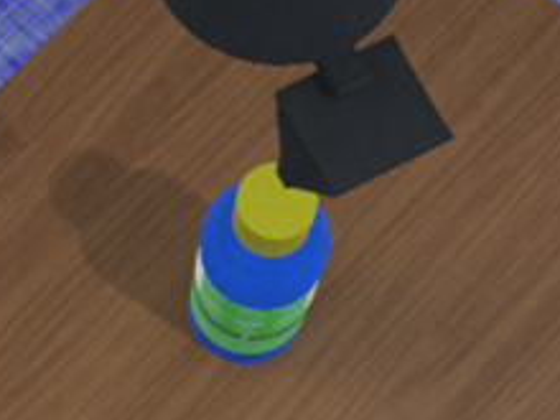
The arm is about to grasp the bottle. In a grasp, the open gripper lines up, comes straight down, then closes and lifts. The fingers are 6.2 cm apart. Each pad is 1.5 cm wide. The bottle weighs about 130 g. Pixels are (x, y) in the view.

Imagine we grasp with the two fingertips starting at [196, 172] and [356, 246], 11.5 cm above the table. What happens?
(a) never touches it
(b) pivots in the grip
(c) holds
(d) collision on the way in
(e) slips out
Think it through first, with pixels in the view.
Way in: clear.
The fingers overlap it by 0.8 cm from their tips.
Width at the pads: 2.7 cm
Once gripped, the pads press on it head-on.
Weight: about 130 g
Center of mass: [257, 267], 0.1 cm horizontally from the middle of where it's gripped
The pads can hold that.
Answer: c
